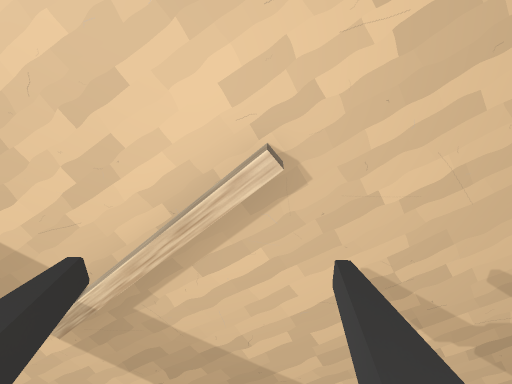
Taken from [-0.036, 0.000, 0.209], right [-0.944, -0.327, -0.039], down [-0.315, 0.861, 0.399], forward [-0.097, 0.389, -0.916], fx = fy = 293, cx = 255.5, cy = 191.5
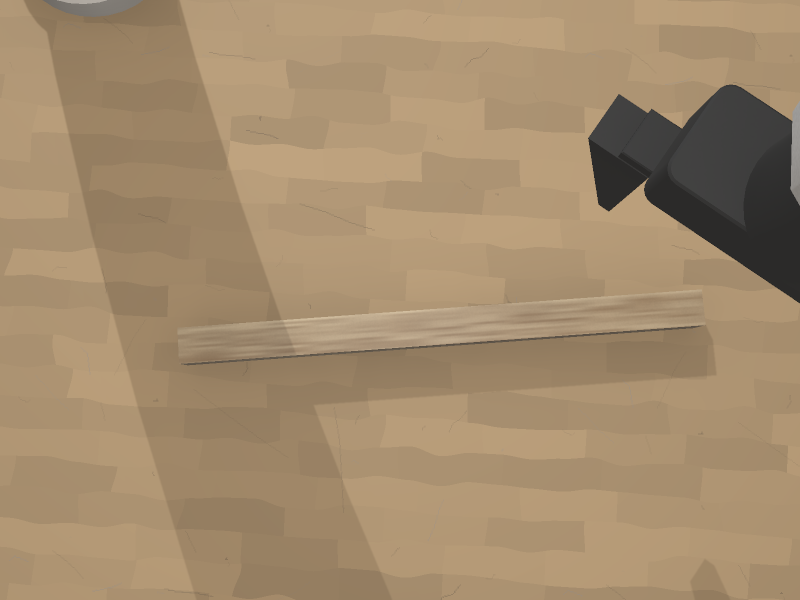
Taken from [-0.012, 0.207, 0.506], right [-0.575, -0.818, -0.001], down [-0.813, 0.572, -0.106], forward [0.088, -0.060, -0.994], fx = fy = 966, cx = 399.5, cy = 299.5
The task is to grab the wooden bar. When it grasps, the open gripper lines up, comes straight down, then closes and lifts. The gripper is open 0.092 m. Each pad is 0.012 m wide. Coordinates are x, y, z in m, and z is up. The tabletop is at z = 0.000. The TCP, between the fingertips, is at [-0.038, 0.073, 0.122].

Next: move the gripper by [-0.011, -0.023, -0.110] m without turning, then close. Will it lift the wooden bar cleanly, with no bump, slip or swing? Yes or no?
No
